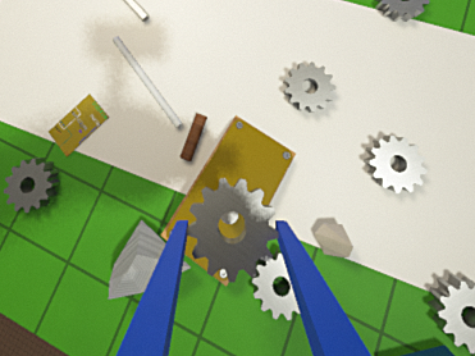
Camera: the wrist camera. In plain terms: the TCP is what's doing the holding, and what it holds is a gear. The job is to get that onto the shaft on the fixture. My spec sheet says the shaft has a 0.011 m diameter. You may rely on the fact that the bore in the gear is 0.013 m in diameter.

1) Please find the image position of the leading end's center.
[231, 223]

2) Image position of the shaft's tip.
[229, 213]

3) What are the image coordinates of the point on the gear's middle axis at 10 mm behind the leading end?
[232, 226]

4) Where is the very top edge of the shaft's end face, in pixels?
[228, 203]

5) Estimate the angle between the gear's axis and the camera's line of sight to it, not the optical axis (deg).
7

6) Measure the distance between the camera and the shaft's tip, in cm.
21.0 cm

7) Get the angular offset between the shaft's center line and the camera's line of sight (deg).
6

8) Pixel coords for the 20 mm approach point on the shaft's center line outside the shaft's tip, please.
[230, 217]

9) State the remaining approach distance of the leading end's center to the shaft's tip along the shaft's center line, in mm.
Hard to tell when looking along the axis: roughly 32 to 54 mm. A look from the side would help.

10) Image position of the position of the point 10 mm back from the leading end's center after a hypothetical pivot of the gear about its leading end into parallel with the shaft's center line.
[232, 226]

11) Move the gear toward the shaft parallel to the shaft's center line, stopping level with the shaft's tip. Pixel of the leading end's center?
[228, 215]

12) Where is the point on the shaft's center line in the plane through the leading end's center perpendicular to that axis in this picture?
[231, 221]

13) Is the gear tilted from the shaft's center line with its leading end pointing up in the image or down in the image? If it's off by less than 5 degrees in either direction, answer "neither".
neither

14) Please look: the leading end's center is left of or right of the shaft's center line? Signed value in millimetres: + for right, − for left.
-0.1

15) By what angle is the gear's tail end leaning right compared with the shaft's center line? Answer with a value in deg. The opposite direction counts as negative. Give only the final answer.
0

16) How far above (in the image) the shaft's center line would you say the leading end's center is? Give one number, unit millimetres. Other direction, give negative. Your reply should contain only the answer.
-0.8

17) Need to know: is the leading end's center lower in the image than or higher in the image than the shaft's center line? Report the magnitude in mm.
0.8 mm lower
